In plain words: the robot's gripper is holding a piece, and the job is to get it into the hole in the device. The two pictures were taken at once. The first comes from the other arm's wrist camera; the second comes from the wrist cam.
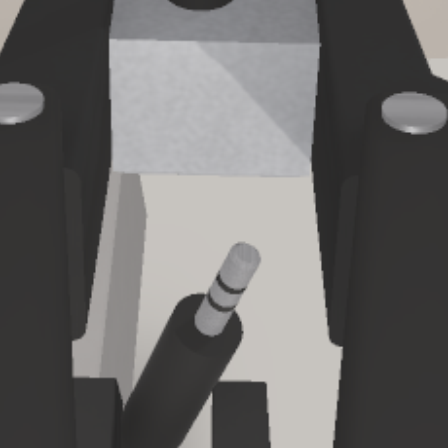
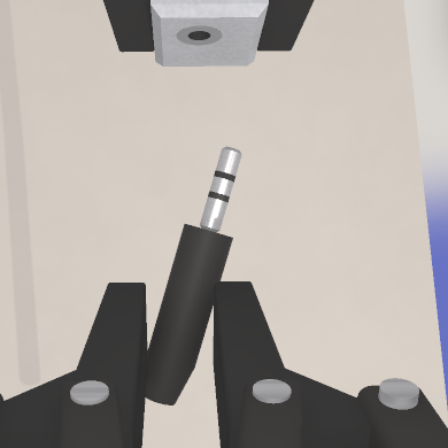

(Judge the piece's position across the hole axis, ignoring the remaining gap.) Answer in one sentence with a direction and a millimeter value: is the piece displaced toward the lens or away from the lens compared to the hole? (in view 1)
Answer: It is displaced 2.5 mm away from the lens.
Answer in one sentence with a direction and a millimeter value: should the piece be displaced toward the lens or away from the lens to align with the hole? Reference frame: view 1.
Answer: It should be displaced 2.5 mm toward the lens.
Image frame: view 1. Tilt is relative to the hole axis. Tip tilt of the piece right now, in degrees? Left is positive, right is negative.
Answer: -17°
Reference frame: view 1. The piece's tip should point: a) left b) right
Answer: a
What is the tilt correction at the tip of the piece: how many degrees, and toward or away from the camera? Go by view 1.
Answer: 9° away from the camera
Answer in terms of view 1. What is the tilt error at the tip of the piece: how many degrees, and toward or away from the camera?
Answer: 9° toward the camera
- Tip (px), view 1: (246, 253)
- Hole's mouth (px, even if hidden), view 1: (198, 131)
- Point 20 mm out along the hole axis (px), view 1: (195, 280)
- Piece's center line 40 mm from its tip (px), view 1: (146, 436)
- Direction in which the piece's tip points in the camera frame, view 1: [0.30, -0.70, -0.65]
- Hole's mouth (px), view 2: (199, 35)
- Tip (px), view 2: (232, 148)
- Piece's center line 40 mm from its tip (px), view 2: (165, 378)
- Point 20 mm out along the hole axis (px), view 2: (200, 156)
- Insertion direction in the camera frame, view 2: [-0.01, -1.00, 0.06]
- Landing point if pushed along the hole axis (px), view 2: (231, 41)
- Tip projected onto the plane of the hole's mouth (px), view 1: (253, 118)
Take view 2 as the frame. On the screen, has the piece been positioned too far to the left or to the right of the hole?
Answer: It has been positioned too far to the right.
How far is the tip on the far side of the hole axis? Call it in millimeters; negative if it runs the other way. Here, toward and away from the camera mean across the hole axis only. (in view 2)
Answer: 2.7
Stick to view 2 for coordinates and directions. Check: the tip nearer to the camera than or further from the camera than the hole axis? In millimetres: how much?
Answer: Further, 2.7 mm
